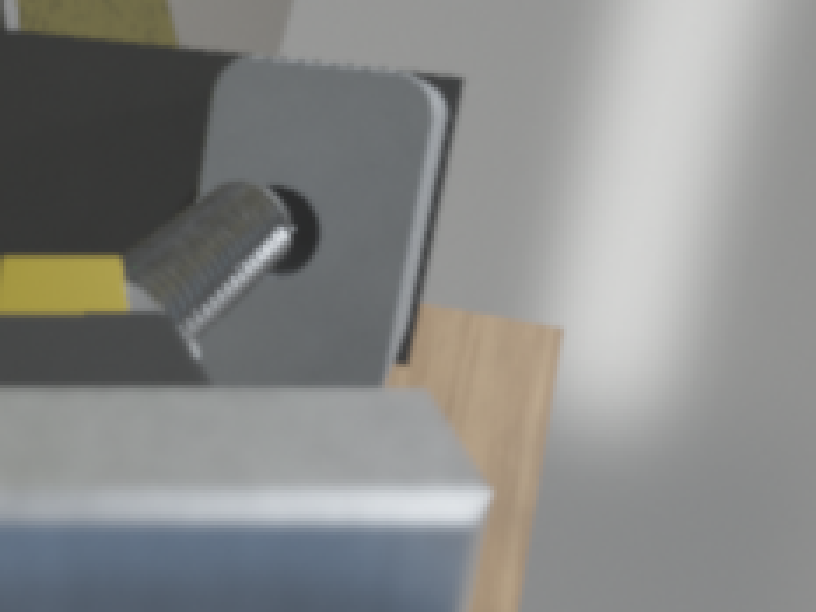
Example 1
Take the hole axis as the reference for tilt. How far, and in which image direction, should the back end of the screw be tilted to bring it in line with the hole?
10° to the right
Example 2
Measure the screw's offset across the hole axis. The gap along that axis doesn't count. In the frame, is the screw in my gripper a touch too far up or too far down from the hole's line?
up
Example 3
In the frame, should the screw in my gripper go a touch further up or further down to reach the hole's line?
down
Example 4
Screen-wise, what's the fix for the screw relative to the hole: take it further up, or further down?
Take it further down on the screen.
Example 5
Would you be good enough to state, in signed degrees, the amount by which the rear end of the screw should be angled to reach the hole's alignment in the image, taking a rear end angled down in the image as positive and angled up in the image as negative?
-13°
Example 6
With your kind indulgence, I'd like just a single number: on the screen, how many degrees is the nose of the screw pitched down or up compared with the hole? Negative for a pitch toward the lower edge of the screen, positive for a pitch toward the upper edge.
+13°
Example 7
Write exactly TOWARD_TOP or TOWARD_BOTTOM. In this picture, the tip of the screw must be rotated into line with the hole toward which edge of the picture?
TOWARD_BOTTOM
